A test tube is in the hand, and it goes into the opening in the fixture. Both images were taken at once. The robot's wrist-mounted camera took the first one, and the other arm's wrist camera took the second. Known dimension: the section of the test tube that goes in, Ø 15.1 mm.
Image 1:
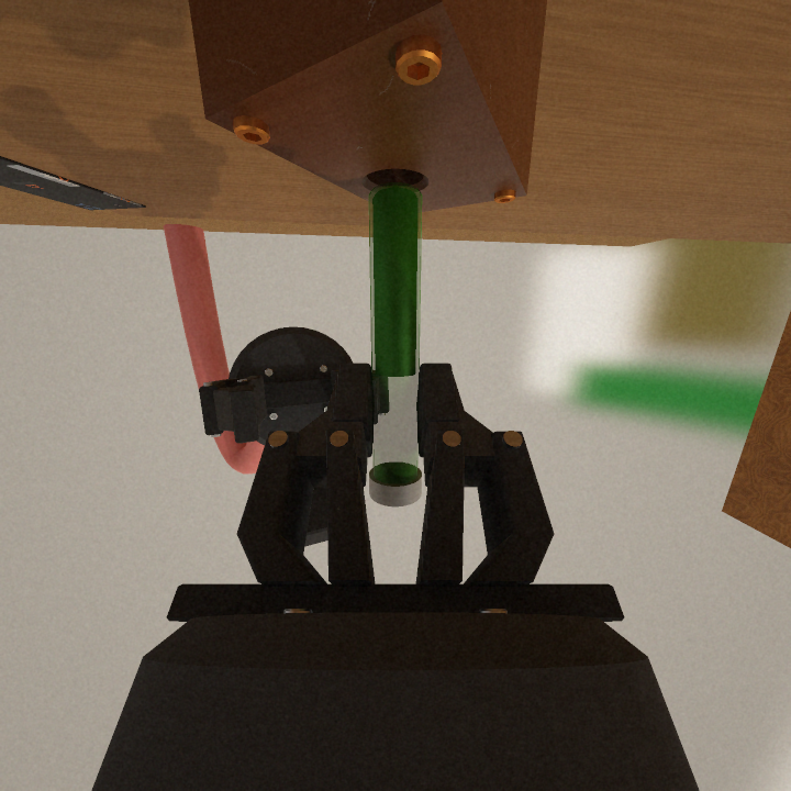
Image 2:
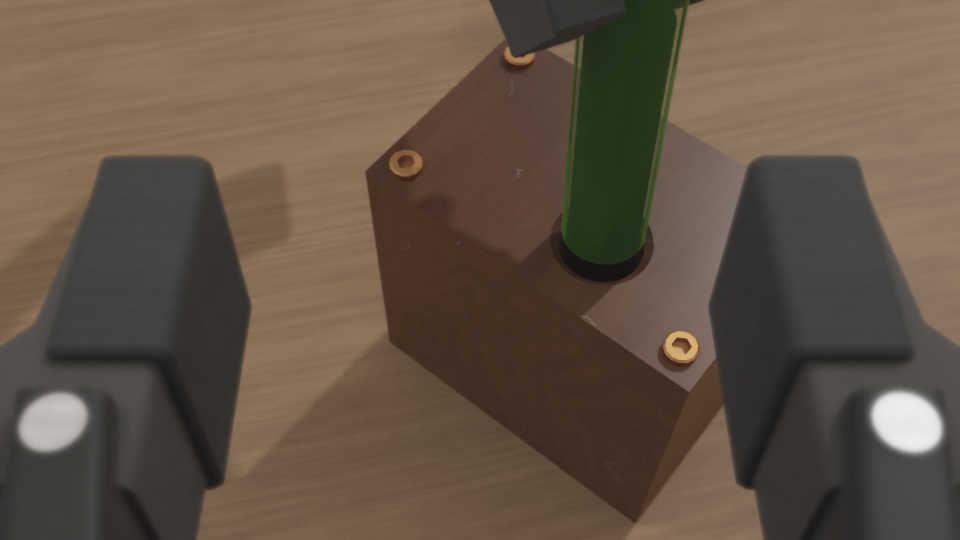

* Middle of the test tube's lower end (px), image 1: (395, 193)
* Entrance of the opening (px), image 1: (395, 183)
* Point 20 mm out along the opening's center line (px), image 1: (395, 260)
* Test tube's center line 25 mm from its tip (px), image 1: (395, 287)
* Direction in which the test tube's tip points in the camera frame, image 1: [0.00, -0.98, -0.22]
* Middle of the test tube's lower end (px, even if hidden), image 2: (603, 232)
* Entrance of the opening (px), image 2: (602, 240)
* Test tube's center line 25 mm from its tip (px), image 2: (615, 141)
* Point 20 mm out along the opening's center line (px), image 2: (614, 176)
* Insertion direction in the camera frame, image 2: [-0.01, 0.51, 0.86]
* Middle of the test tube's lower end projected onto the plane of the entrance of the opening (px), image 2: (601, 240)
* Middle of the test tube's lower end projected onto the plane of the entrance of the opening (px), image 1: (395, 183)
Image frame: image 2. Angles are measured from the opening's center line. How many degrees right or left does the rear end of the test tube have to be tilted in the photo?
2° right.
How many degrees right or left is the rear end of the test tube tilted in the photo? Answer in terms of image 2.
2° left.
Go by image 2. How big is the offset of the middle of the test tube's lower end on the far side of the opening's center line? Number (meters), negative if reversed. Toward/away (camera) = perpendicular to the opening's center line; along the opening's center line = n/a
0.0001
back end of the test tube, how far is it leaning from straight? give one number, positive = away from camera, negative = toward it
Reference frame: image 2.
+3°
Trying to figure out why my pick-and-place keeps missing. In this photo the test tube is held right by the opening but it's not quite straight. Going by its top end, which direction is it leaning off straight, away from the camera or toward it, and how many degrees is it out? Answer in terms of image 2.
Away from the camera, 3°
